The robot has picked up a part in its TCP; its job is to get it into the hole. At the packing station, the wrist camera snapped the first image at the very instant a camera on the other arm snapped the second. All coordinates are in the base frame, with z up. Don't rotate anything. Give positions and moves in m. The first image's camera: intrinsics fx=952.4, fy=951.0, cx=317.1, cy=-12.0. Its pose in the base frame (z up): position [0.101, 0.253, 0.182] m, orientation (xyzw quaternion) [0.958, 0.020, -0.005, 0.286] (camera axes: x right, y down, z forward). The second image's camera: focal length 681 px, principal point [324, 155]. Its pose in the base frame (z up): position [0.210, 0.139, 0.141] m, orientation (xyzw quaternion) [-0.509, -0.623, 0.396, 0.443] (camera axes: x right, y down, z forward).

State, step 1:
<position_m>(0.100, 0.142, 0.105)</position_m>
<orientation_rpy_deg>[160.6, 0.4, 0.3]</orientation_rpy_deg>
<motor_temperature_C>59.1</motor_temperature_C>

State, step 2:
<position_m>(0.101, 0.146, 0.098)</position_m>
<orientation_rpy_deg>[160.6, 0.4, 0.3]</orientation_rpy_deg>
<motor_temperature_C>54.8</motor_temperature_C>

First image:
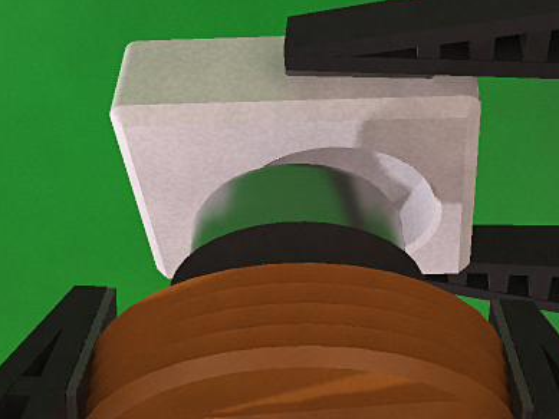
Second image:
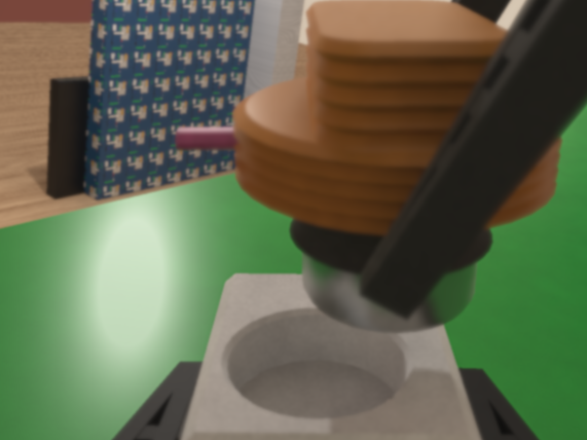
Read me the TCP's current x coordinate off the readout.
0.101

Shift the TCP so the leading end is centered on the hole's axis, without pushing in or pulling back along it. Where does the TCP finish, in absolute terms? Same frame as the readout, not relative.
(0.108, 0.134, 0.096)
